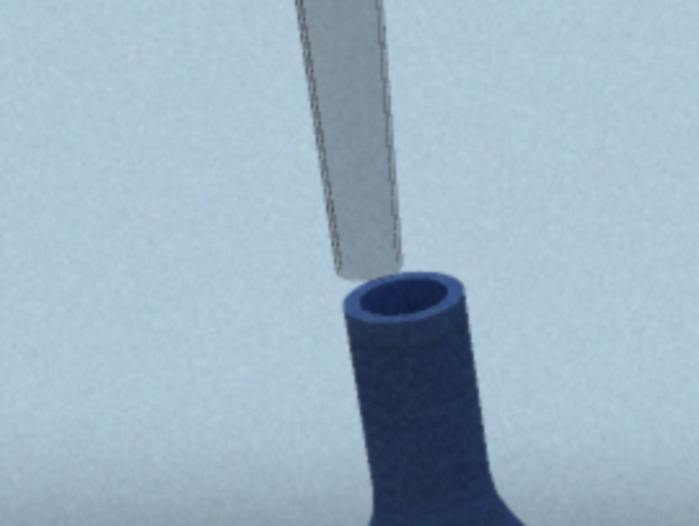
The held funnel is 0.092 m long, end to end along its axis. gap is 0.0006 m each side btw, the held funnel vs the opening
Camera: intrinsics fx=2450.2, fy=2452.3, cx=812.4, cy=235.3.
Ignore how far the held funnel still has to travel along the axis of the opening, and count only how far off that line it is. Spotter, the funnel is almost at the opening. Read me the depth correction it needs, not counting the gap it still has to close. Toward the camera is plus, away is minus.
-3 mm

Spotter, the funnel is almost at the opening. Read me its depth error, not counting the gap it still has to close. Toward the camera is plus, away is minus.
+3 mm

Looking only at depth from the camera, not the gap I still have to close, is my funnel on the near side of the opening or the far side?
It's on the near side.

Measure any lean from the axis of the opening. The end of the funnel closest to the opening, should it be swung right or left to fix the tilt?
It should be swung right.

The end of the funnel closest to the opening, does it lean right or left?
It leans left.

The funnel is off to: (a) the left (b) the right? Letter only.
a

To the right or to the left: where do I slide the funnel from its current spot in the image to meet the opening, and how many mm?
To the right, 5 mm

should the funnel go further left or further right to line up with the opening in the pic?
further right
